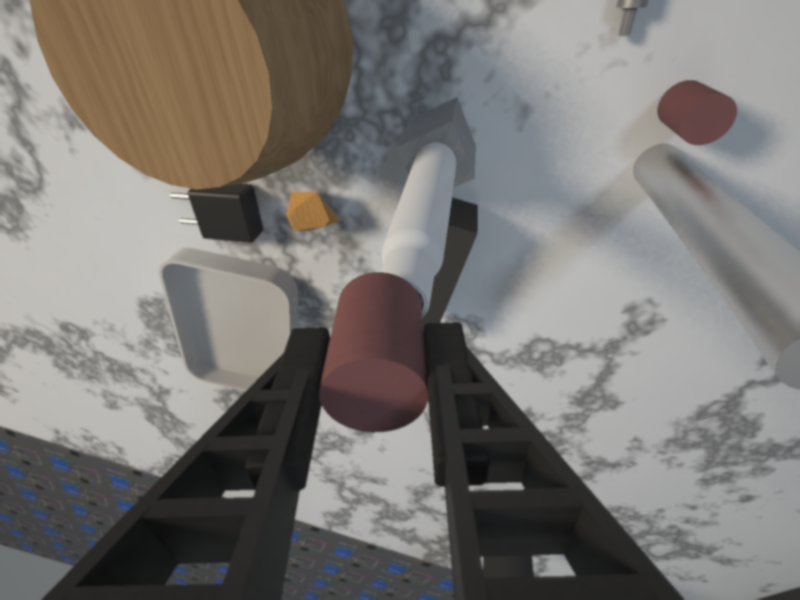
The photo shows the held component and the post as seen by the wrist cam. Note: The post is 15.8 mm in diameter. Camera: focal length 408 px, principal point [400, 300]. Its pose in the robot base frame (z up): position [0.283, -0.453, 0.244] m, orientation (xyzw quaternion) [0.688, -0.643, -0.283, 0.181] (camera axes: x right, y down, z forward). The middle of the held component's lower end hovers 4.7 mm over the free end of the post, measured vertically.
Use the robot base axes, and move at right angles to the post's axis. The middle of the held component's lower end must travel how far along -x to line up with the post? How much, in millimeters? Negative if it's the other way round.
1

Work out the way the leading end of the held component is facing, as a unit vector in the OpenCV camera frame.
[0.00, -0.57, 0.82]

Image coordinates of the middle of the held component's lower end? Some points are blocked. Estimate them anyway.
[379, 306]

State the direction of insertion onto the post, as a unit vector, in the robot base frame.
[0.00, 0.00, -1.00]

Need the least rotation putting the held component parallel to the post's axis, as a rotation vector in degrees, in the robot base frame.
[-9, -3, 0]

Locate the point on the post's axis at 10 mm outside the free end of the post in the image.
[394, 326]

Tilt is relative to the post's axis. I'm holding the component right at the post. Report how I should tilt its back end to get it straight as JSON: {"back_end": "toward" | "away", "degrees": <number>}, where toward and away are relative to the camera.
{"back_end": "away", "degrees": 5.2}

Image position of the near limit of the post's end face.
[407, 280]

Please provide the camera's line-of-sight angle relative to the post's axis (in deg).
39.5

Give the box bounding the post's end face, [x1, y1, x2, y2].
[372, 278, 429, 323]

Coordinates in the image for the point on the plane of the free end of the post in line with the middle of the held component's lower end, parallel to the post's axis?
[383, 296]

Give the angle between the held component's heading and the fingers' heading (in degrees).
0.0

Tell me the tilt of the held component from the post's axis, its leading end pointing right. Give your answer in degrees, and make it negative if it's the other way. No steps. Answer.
-8.2

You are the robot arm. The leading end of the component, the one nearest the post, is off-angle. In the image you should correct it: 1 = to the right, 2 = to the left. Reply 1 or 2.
1
